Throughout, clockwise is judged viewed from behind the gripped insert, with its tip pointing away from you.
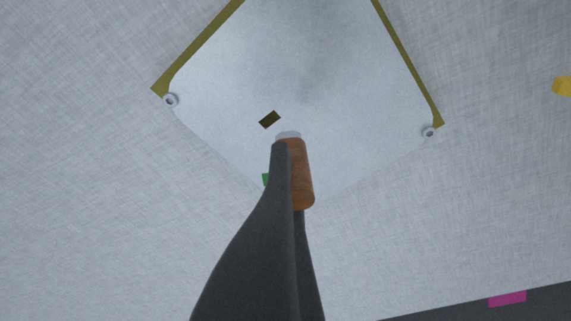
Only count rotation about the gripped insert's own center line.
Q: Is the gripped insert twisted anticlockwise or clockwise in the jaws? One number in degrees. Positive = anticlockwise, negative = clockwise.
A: -10
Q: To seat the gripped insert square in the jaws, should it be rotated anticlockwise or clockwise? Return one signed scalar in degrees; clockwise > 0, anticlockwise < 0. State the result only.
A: -10
